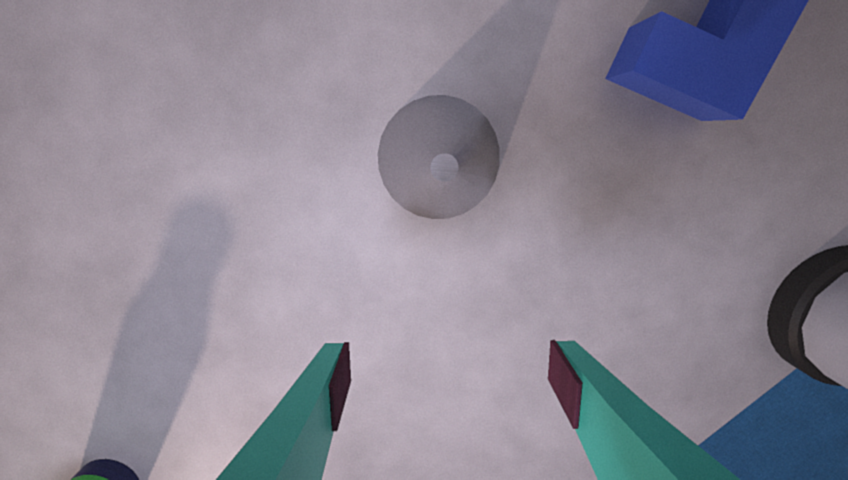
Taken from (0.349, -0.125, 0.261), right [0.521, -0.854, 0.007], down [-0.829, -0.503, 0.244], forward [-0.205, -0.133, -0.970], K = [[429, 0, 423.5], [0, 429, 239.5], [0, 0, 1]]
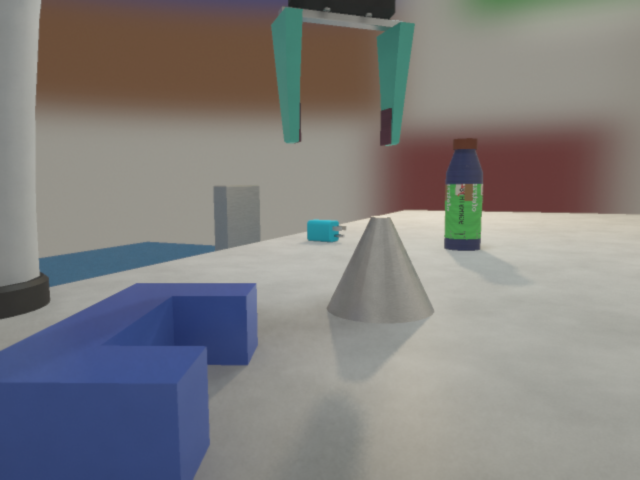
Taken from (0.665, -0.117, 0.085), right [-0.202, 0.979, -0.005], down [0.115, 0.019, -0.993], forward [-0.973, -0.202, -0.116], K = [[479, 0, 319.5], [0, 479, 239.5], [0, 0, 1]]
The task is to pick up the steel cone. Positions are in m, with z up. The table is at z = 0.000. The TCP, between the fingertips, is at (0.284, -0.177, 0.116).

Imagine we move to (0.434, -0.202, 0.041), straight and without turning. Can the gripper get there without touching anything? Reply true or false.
true

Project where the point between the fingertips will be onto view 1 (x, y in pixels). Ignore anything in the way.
(650, 63)

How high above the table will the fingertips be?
0.041 m
